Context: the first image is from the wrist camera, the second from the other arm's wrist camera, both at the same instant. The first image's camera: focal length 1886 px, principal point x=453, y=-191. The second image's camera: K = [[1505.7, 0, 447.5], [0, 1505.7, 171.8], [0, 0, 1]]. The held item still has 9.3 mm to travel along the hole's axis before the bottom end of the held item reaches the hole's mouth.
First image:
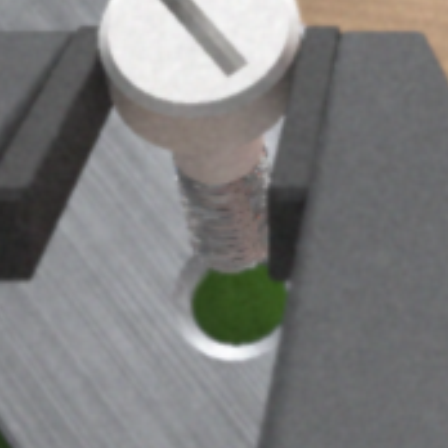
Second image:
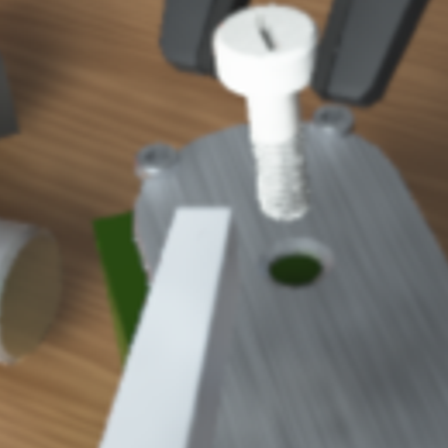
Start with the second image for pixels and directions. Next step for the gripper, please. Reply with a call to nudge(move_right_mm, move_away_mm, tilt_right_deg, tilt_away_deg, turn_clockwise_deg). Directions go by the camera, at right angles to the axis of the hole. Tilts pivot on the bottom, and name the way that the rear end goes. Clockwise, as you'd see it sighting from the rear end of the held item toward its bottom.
nudge(0.4, -0.2, 1, 0, 0)
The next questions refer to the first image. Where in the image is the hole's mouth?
x=238, y=295
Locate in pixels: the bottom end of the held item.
x=233, y=233
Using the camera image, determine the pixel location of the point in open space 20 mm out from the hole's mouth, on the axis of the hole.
x=211, y=152
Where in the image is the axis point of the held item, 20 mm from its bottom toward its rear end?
x=206, y=71
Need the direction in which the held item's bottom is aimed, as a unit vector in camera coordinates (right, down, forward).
[-0.01, 0.65, 0.76]
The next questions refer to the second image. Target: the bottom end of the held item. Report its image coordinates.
x=286, y=204
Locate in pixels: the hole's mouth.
x=295, y=262
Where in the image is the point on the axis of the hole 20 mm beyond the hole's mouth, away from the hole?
x=282, y=134
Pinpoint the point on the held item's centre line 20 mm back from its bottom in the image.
x=270, y=67
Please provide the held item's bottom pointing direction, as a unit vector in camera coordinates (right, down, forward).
[0.02, 0.78, 0.63]
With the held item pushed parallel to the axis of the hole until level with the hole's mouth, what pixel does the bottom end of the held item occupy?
x=292, y=262
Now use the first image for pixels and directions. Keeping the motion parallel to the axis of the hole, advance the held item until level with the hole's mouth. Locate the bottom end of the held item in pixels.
x=245, y=296
